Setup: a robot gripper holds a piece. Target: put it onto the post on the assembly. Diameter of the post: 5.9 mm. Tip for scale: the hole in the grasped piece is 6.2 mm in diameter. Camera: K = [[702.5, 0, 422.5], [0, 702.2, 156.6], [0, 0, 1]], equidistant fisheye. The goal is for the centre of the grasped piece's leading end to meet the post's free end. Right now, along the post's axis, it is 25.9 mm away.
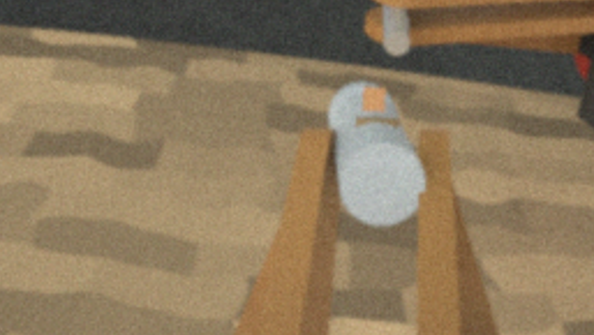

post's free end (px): [396, 43]
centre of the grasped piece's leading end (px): [361, 114]
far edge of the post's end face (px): [396, 55]
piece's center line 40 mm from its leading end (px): [377, 167]
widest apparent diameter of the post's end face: 26 px
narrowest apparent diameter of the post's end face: 24 px
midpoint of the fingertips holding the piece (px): [378, 147]
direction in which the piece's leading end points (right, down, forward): [-0.14, -0.24, 0.96]
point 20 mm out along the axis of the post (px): [399, 82]
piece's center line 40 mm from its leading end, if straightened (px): [357, 245]
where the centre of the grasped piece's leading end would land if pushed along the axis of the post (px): [363, 60]
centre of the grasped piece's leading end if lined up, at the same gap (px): [400, 96]

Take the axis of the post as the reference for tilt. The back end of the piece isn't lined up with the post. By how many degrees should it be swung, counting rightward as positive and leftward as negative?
-5°

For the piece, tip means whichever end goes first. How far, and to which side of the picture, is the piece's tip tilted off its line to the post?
5° to the left

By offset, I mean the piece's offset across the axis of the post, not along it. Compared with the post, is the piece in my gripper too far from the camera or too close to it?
It's too far from the camera.

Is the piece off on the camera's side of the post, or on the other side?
the other side

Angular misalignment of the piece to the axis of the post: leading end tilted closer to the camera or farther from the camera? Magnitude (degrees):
farther, 18°

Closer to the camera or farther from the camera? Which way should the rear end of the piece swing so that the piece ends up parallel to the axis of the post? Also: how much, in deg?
farther, 18°
